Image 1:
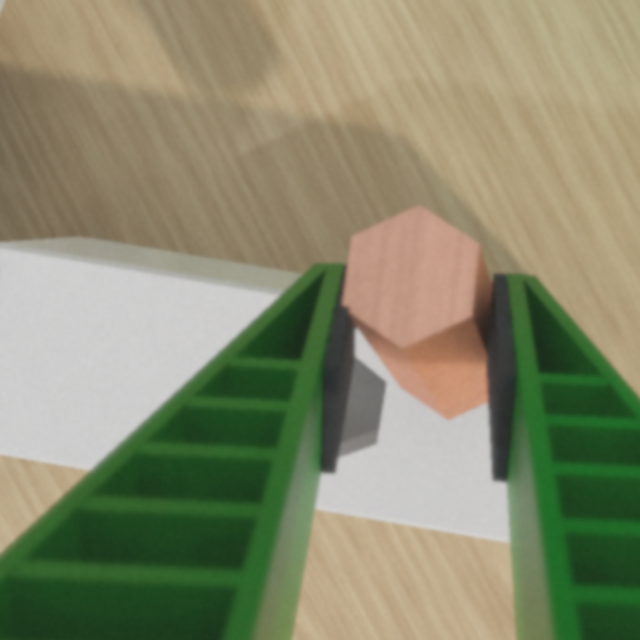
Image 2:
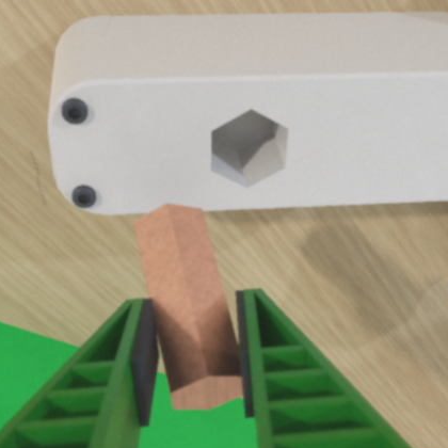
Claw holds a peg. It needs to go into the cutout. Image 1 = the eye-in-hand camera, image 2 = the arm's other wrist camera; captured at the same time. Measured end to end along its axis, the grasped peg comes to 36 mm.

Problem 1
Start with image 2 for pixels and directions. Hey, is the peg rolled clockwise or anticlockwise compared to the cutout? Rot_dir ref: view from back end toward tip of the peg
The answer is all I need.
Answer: Anticlockwise
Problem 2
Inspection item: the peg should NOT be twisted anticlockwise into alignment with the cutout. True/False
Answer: True
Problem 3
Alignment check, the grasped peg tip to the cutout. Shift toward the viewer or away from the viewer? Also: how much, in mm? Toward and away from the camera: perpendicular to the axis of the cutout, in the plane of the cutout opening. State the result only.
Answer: Toward, 7 mm
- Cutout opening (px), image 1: (327, 403)
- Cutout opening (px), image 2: (249, 150)
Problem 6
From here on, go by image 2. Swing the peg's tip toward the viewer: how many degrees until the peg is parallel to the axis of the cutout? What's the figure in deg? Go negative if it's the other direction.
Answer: -22
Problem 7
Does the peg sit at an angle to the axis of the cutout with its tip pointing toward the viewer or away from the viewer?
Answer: Toward
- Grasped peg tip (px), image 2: (169, 226)
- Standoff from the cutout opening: 11 mm
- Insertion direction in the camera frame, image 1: [0.04, -0.09, 1.00]
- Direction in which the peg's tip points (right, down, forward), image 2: [-0.23, -0.86, 0.45]
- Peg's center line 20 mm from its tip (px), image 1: (432, 319)
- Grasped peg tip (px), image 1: (454, 362)
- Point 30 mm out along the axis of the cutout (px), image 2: (274, 237)
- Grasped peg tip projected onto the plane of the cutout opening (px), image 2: (166, 196)
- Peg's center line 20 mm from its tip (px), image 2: (190, 315)
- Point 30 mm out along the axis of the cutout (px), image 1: (285, 446)
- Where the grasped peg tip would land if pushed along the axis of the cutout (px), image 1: (459, 352)
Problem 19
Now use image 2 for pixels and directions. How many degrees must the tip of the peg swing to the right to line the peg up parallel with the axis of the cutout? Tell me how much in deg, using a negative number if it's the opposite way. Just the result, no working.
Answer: 4
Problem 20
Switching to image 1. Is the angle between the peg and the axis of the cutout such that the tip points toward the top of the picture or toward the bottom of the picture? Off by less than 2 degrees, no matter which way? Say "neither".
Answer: Down
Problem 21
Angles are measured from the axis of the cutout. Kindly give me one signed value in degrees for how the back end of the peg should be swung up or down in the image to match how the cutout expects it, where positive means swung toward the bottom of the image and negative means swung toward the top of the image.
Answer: +21°
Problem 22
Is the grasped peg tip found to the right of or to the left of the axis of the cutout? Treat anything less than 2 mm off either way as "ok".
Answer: Right
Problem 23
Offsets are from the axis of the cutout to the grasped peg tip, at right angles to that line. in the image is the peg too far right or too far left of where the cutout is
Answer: too far right
